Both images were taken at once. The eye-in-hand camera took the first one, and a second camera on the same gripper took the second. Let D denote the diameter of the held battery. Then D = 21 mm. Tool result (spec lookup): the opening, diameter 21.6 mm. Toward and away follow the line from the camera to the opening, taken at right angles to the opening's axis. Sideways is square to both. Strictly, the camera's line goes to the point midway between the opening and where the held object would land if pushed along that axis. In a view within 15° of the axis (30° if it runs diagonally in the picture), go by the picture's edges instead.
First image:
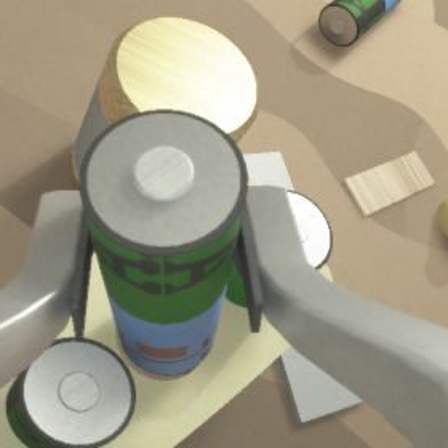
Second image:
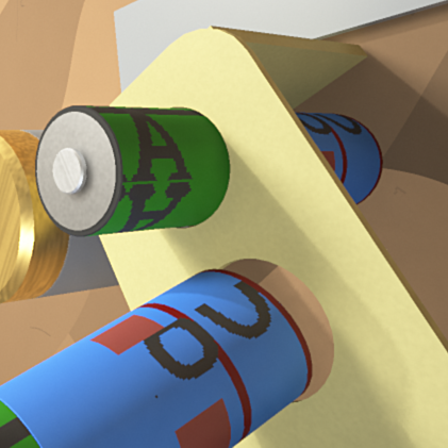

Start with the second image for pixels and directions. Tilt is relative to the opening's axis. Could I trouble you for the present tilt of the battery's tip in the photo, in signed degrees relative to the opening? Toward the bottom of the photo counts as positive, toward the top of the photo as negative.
-14.5°
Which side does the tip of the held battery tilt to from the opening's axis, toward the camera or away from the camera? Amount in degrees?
toward, 10.9°
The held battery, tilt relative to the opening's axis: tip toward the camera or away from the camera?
toward
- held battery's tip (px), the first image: [167, 330]
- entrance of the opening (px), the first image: [162, 334]
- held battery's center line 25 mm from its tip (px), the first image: [166, 294]
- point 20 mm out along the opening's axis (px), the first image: [192, 310]
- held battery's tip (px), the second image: [243, 332]
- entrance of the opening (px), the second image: [259, 328]
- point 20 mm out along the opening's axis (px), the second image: [167, 350]
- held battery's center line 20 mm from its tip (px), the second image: [147, 396]
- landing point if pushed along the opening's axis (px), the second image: [259, 328]
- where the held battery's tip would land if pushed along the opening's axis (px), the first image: [162, 334]
